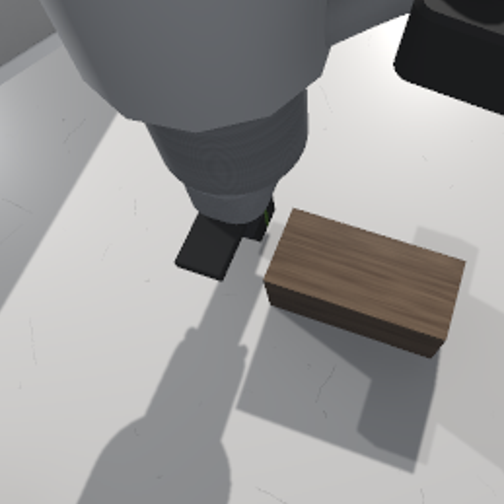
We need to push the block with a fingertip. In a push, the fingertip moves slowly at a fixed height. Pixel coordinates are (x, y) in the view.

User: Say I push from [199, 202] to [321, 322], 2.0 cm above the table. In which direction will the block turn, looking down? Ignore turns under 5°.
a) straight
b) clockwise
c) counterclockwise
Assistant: c
